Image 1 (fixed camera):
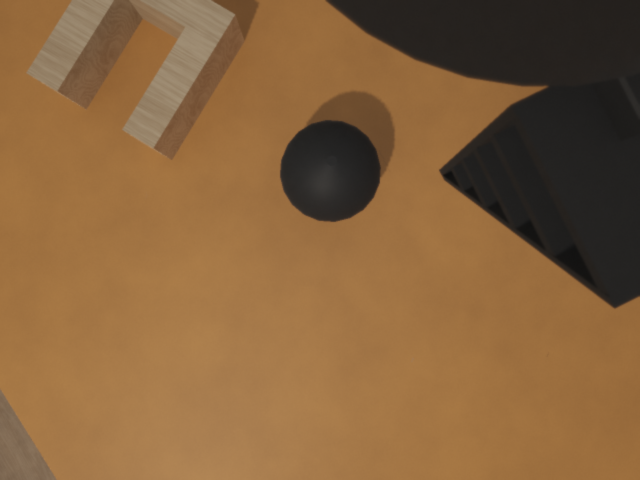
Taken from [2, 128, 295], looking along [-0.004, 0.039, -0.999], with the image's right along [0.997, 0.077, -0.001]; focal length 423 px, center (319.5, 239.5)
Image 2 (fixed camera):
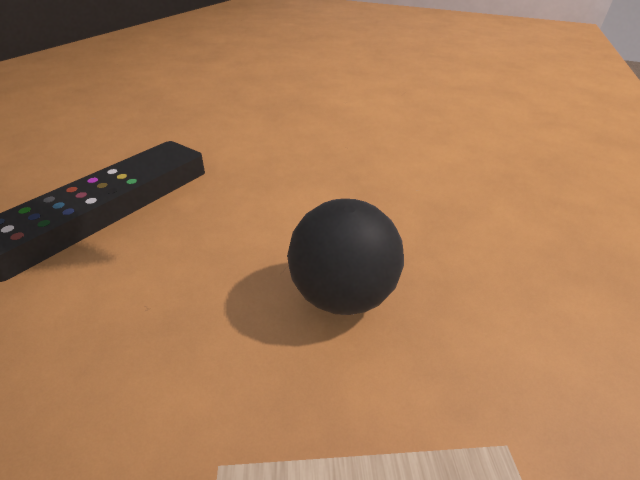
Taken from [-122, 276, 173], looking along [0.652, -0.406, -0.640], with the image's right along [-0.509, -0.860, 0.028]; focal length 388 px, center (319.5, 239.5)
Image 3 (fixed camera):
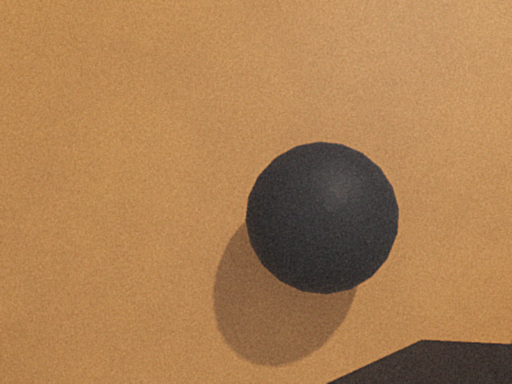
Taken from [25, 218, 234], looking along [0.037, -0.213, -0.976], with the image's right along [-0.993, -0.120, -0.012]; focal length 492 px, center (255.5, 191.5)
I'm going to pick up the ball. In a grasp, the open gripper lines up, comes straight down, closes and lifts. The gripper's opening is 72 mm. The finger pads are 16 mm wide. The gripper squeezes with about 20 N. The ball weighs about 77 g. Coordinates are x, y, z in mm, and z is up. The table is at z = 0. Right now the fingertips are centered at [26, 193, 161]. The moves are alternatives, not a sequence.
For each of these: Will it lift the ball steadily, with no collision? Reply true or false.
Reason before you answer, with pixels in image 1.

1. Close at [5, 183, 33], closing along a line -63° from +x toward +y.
Open fingertips: [309, 115] and [353, 221]
Their height above the table: 33 mm
Way in: clear.
The fingers overlap it by 30 mm from their tips.
Width at the pads: 62 mm
Once gripped, the pads press on it about 5° from head-on.
Weight: about 77 g
Center of mass: [330, 172], 2 mm horizontally from the middle of where it's gripped
The pads can hold that.
Answer: true

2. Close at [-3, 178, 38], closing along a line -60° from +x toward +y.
Open fingertips: [292, 121] and [344, 226]
Their height above the table: 38 mm
Way in: clear.
The fingers overlap it by 25 mm from their tips.
Width at the pads: 60 mm
Once gripped, the pads press on it about 10° from head-on.
Weight: about 77 g
Center of mass: [330, 172], 8 mm horizontally from the middle of where it's gripped
The pads can hold that.
Answer: true
